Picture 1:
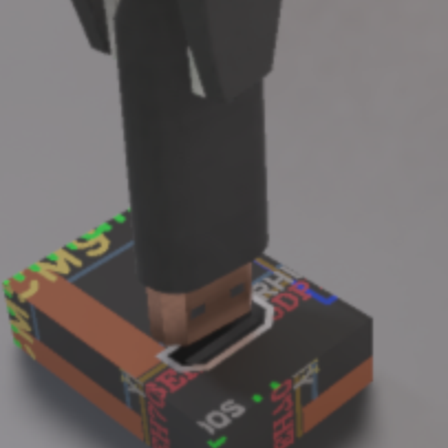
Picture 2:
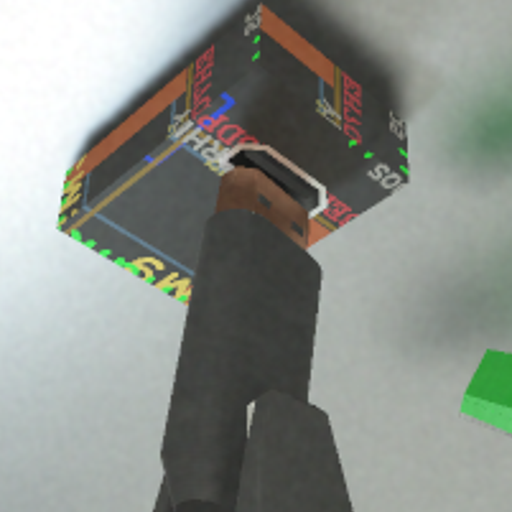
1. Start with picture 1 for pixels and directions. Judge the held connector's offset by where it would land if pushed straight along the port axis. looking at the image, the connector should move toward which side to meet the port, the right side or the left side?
the right side

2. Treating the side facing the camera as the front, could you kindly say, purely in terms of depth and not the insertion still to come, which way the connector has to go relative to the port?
Toward the front

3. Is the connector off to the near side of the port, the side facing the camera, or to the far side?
far

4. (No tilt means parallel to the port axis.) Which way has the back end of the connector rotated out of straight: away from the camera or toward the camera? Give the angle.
Away from the camera, 5°

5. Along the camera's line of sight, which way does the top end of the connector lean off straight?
Away from the camera

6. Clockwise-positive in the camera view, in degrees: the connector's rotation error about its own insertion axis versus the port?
2°

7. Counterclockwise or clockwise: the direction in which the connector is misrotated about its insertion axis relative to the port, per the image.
clockwise
